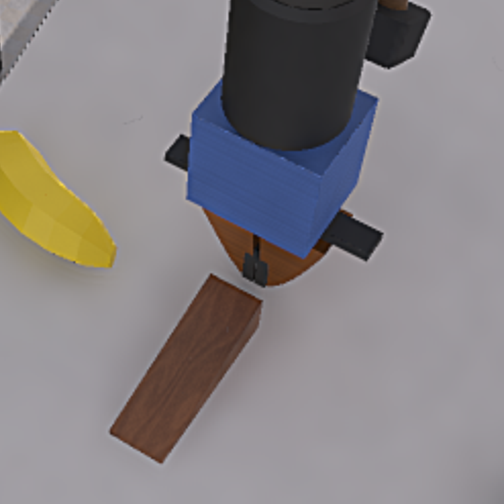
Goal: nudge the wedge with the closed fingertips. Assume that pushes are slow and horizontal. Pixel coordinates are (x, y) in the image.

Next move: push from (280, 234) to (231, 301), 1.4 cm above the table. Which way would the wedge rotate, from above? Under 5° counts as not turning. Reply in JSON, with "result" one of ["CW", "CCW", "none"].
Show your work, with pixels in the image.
In the image, it goes mostly down.
The center of mass is at (198, 353). Projected to the push's height, it's at (199, 346).
The push's line passes through the center of mass.
Pushing down, through the center of mass, slides it with almost no turn.
Answer: {"result": "none"}
